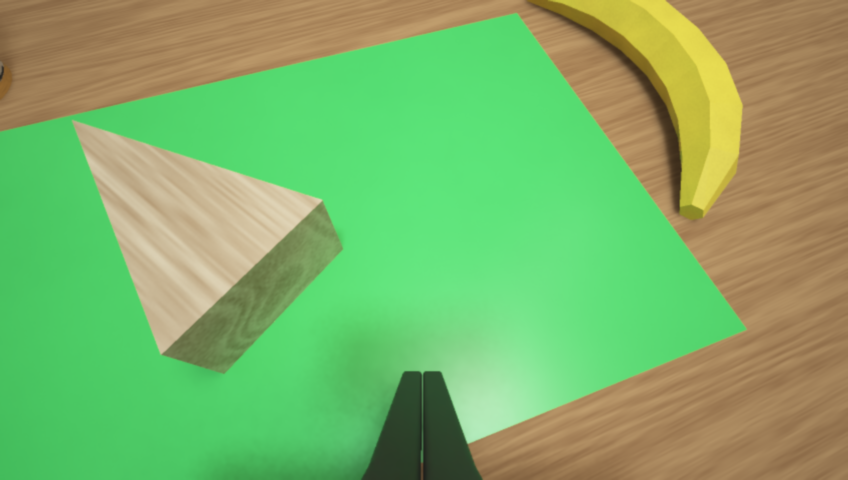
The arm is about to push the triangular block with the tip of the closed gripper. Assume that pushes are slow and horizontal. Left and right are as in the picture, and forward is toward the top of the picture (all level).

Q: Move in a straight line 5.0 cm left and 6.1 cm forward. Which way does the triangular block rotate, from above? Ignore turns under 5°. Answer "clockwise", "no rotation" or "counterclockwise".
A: counterclockwise

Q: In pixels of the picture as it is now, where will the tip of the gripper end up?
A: [296, 227]

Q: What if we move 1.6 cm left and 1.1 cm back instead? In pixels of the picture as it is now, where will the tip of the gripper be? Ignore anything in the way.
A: [371, 429]

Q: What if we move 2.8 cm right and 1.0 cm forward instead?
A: [506, 361]

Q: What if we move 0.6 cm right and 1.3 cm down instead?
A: [439, 396]

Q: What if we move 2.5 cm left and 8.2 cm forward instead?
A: [362, 181]
